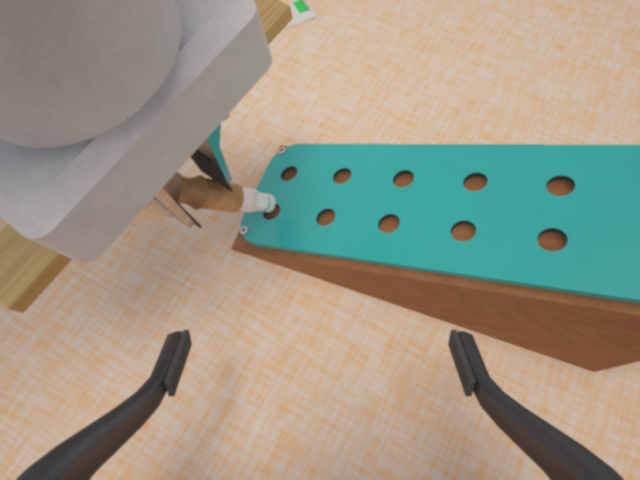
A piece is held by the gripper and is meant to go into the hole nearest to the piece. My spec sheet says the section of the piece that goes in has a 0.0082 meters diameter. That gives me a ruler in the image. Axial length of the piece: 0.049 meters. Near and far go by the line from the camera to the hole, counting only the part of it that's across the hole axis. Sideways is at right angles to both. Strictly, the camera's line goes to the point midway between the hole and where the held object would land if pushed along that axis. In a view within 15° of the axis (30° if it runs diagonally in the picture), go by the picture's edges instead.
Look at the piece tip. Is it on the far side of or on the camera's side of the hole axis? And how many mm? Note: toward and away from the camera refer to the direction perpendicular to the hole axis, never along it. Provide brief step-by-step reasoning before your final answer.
Tip at [269, 203], hole at [271, 211]
Gap along the axis ≈ 8.5 mm
Pushed straight in, it lands at [278, 213]
Its miss has a component of 5.5 px towards the camera
Scale that way ≈ 1.48 px/mm
Offset = 5.5 / 1.48 = 3.7 mm
=> 3.7 mm to the camera's side
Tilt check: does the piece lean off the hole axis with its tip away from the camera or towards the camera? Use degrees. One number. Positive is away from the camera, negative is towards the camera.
6
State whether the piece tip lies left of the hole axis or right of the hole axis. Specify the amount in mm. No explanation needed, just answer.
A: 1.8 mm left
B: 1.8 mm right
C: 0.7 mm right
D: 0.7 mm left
B
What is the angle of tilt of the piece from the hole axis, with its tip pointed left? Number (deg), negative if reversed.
-30
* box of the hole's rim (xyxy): [263, 203, 280, 219]
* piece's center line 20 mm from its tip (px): [234, 197]
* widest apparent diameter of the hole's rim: 19 px
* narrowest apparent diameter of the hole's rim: 14 px
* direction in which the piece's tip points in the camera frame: [0.67, 0.05, 0.74]
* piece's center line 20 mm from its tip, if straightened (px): [247, 176]
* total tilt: 31°
